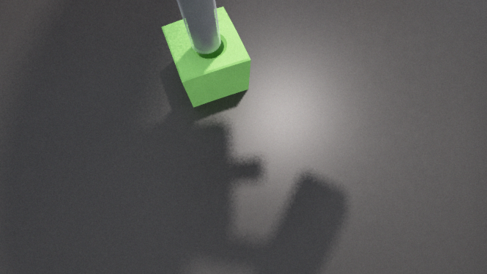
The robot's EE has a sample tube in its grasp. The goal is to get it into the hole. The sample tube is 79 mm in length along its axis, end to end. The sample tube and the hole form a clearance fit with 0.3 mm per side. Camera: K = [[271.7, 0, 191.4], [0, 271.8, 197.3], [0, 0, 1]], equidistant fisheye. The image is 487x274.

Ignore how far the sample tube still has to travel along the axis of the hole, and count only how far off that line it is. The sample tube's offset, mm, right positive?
-1.3 mm
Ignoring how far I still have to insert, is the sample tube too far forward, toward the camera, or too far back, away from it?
It's too far forward.
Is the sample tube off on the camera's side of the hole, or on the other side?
the camera's side
